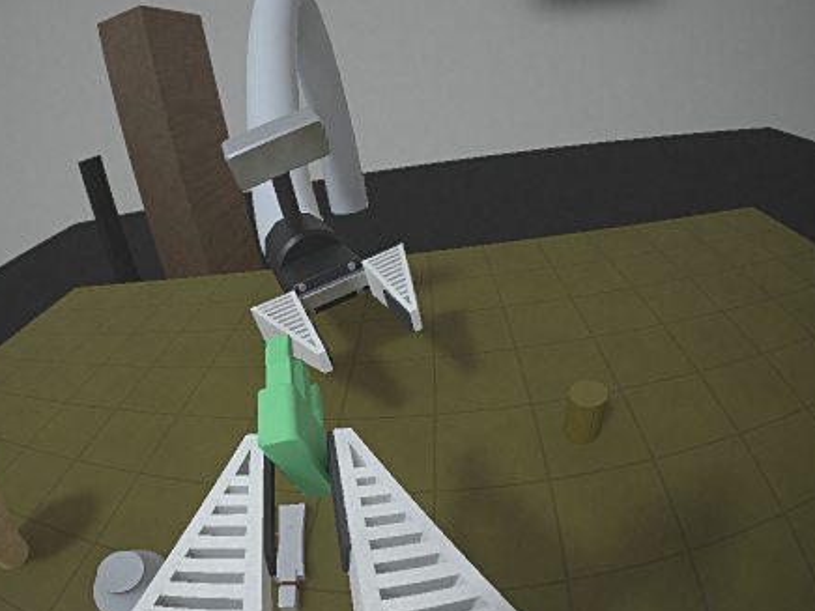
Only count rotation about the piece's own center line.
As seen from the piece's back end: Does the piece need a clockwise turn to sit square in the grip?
yes
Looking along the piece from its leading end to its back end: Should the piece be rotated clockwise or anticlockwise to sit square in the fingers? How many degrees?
18 deg anticlockwise
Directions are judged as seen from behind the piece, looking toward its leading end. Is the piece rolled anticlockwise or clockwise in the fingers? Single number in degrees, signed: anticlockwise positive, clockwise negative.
18
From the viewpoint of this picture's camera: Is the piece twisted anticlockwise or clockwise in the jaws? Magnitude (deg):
18 deg anticlockwise
